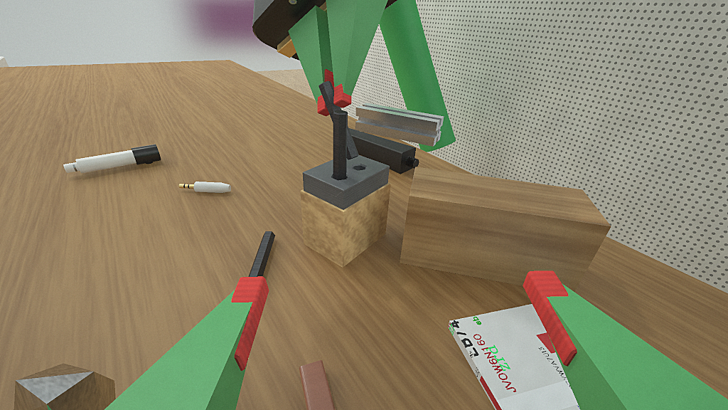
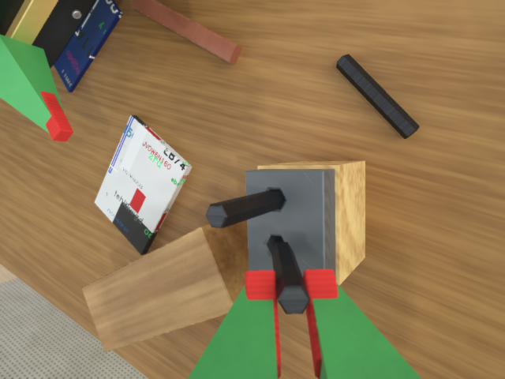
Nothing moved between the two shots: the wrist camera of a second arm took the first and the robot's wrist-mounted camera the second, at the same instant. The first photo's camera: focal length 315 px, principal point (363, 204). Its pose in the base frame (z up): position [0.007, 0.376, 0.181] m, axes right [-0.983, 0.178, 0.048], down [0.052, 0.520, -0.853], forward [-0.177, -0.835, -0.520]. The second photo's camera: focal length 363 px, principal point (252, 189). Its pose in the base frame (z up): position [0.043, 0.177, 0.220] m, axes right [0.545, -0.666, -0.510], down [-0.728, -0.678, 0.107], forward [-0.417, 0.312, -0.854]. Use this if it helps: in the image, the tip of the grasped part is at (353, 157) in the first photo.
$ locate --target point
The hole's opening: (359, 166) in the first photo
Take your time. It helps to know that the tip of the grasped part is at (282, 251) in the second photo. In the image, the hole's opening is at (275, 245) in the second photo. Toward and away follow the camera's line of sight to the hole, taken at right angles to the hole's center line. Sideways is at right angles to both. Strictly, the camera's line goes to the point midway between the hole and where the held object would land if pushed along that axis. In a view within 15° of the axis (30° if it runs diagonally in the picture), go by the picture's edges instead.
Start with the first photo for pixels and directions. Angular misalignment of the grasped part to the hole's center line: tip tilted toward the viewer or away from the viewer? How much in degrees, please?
18 degrees toward

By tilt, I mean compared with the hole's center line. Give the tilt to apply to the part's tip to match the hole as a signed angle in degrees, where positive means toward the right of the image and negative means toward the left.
-24°

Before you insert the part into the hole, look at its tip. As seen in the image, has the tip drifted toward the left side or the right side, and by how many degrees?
The right side, 24 degrees

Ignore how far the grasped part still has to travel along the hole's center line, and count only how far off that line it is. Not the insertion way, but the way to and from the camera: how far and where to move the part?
3.4 mm closer to the camera

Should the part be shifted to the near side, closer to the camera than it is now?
Yes

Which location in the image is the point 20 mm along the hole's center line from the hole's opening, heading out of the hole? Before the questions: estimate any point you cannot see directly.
(360, 135)

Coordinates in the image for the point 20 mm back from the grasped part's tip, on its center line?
(341, 126)

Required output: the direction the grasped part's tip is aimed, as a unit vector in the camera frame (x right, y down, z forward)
[0.36, 0.91, 0.22]

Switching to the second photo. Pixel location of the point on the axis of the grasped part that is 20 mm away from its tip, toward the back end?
(286, 267)

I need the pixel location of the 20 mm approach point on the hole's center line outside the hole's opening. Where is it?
(248, 260)

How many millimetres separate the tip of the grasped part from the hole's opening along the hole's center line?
4.4 mm

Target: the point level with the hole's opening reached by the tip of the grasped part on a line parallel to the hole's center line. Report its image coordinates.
(287, 248)

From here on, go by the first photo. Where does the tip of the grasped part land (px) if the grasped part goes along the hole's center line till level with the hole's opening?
(353, 164)
